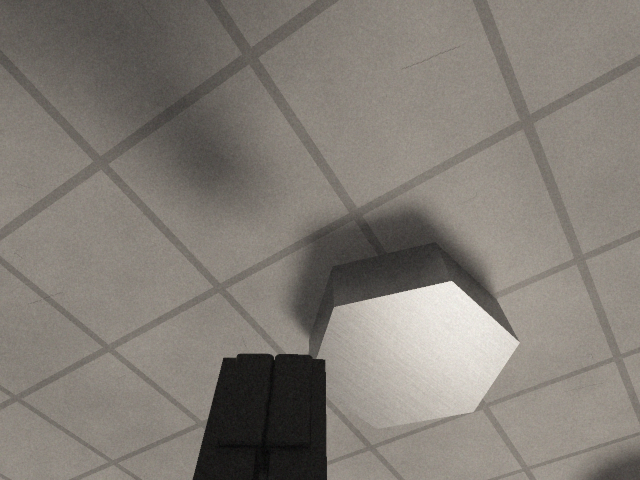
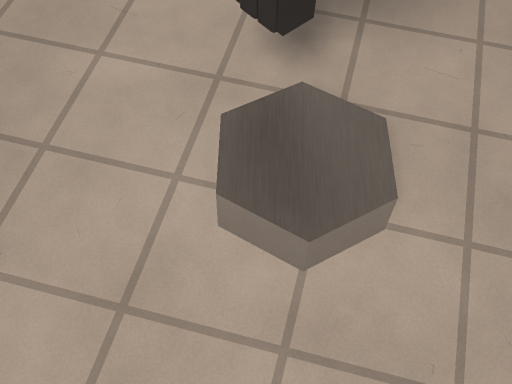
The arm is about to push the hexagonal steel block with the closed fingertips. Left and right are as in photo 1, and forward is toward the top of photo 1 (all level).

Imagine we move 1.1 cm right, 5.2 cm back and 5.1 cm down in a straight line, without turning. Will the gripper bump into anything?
Yes
